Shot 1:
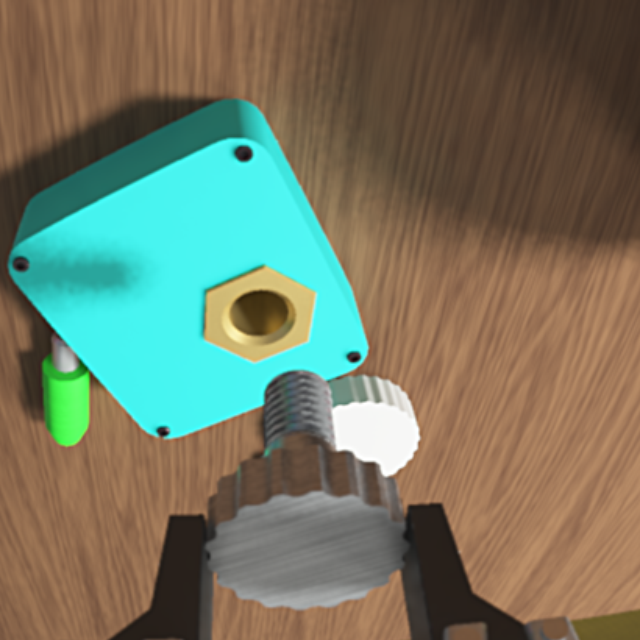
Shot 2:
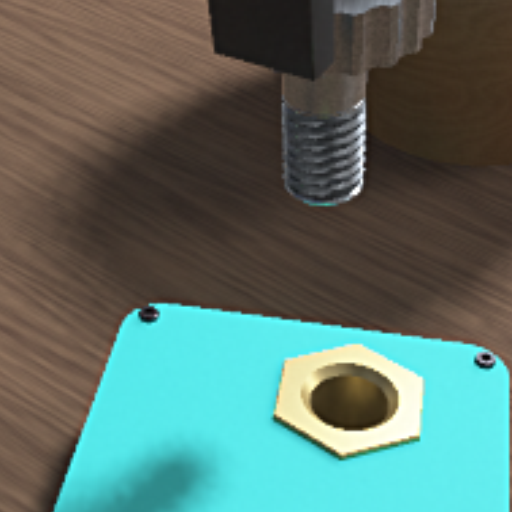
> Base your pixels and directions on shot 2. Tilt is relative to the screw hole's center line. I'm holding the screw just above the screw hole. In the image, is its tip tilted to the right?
Yes
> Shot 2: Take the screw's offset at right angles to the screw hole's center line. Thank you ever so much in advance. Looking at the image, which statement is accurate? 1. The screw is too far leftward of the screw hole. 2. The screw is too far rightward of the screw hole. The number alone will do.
1
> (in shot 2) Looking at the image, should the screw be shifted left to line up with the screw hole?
No
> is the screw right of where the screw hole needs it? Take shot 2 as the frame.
no
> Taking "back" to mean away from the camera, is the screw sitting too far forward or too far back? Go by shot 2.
too far back
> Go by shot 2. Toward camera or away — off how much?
11.2 mm away from the camera.
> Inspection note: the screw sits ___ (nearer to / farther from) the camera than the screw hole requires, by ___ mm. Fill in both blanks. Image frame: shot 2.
Farther from, 11.2 mm
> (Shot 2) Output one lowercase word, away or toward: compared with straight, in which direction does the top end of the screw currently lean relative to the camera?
toward
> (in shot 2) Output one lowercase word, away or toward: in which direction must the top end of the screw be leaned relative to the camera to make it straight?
away
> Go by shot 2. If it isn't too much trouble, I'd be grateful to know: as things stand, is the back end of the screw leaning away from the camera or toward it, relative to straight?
Toward
